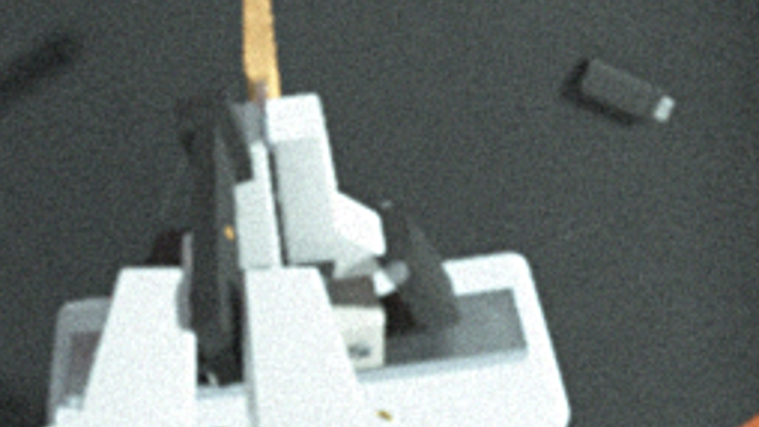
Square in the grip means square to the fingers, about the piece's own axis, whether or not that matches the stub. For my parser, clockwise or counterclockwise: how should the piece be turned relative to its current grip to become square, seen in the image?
clockwise
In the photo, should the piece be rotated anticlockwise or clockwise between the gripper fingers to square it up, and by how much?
It should be rotated 19.7° clockwise between the fingers.
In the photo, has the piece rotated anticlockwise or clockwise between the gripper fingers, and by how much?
It has rotated 19.7° anticlockwise between the fingers.
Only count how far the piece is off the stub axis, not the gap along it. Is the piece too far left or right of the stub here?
left
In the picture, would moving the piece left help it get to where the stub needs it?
No
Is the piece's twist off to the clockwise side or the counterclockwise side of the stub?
counterclockwise
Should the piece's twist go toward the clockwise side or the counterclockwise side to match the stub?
clockwise
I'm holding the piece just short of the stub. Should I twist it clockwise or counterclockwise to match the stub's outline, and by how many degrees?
Clockwise, 12.1 degrees.
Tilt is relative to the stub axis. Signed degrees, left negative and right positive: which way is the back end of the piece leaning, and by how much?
+1.9°
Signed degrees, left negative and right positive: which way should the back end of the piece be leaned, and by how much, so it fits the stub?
-1.9°
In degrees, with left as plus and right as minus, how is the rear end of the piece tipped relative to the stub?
-1.9°
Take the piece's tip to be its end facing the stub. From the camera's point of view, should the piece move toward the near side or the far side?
Toward the far side.
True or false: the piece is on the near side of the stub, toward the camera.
True
